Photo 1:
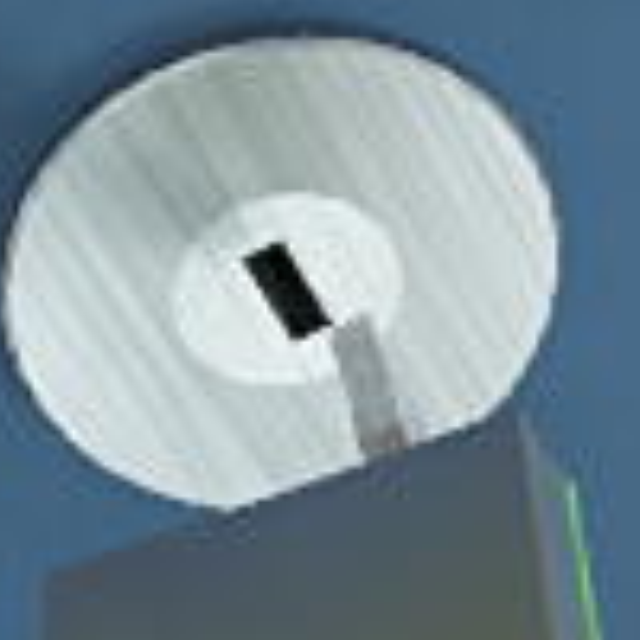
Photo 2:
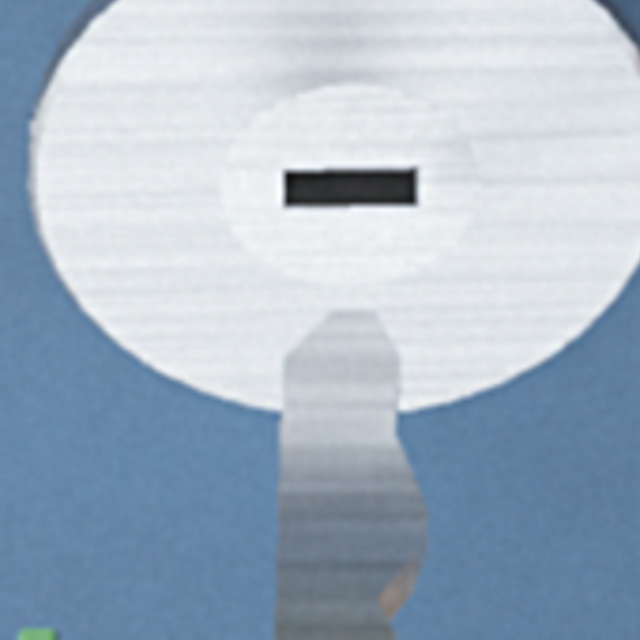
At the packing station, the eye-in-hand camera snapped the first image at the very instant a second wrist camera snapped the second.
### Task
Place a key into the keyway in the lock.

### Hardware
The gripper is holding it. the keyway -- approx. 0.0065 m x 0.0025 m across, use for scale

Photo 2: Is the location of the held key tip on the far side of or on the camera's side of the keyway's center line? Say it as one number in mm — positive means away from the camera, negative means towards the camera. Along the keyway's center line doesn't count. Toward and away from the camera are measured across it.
2.9

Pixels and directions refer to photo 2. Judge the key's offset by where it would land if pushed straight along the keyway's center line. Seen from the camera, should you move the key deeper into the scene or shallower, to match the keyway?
Shallower

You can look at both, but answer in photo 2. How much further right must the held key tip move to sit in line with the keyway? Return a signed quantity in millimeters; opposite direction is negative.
0.2

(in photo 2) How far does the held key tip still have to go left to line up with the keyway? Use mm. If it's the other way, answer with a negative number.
-0.2

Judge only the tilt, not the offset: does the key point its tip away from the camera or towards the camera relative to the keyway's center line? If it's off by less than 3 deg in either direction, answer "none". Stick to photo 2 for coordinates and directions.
none
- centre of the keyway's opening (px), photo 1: [287, 291]
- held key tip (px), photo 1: [357, 332]
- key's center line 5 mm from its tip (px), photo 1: [376, 387]
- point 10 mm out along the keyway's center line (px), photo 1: [317, 394]
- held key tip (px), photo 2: [353, 328]
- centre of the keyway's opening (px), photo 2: [350, 187]
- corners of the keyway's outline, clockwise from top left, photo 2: [281, 168], [419, 165], [419, 205], [282, 208]
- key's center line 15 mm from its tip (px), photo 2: [353, 582]
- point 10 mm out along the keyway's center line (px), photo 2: [357, 335]
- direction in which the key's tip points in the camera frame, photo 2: [0.00, -0.52, 0.86]
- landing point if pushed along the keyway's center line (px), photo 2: [349, 233]
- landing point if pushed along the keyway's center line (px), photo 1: [335, 268]

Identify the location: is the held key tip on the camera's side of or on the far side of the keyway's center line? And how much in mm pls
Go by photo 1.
camera's side, 0.5 mm

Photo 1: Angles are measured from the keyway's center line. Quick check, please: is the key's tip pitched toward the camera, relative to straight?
Yes

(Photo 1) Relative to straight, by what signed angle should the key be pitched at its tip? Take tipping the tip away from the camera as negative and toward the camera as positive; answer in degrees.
-2°
